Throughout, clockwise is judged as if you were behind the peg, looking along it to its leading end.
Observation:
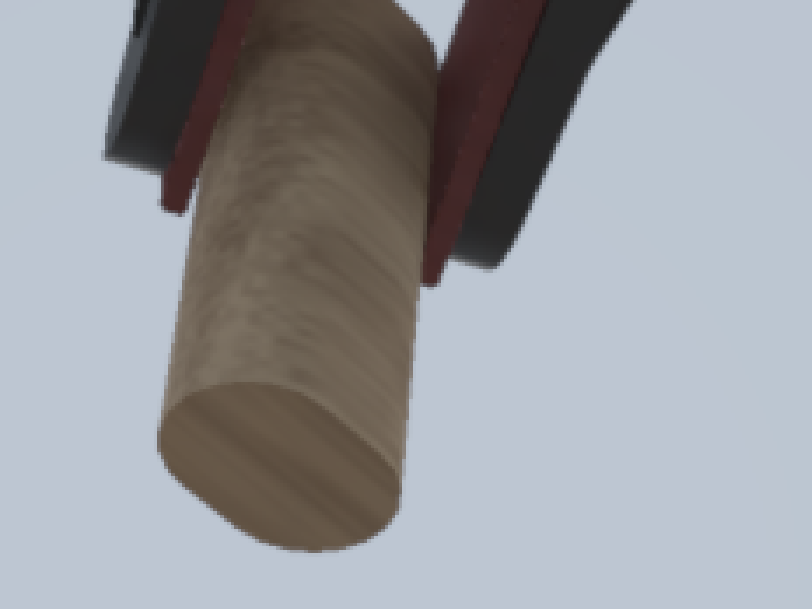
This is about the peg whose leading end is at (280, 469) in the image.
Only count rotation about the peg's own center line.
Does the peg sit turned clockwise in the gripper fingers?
No
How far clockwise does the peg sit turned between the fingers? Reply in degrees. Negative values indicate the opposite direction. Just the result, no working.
-31
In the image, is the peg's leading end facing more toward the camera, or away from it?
Toward
